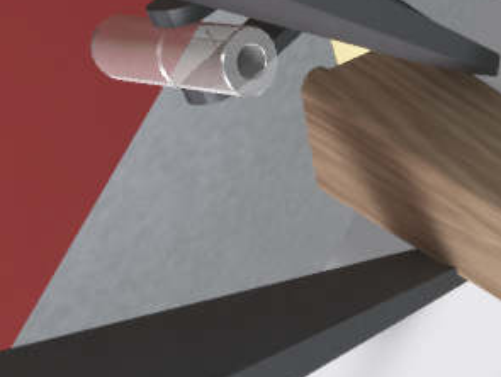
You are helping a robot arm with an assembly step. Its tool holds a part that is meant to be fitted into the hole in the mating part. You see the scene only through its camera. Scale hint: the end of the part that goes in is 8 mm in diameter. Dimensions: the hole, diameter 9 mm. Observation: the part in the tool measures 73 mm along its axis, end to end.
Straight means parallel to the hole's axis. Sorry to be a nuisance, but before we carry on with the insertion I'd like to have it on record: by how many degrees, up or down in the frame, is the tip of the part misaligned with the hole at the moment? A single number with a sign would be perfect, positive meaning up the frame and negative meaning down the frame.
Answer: +18.6°
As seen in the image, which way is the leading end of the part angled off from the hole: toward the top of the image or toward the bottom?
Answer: top
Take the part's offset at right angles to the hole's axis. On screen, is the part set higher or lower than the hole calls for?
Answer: lower
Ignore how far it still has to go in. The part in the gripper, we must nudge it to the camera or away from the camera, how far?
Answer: To the camera, 4.2 mm.
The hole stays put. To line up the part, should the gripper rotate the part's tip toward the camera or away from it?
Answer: Rotate the tip 9.5° toward the camera.
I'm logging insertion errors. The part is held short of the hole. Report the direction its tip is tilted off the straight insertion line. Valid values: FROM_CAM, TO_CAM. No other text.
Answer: FROM_CAM
